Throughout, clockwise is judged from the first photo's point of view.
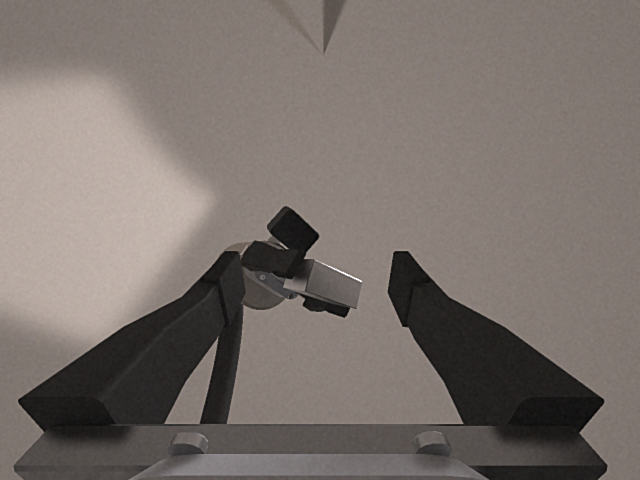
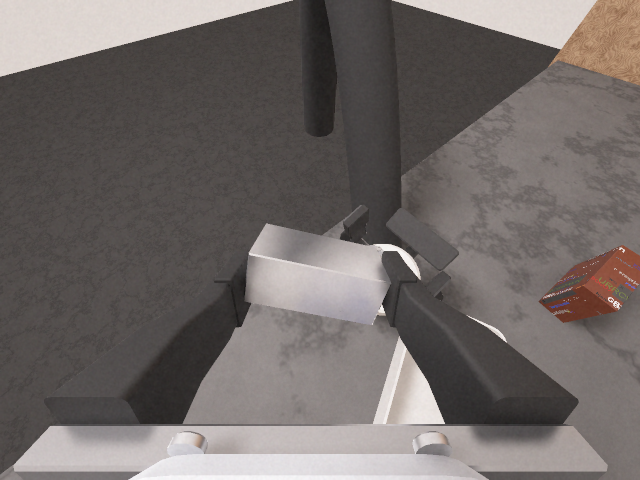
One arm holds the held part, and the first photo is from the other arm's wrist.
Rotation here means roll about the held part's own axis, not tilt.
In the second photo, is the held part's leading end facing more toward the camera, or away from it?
away

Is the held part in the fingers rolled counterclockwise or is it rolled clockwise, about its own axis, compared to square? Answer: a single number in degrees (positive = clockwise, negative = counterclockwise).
-13

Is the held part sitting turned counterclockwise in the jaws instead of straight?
yes
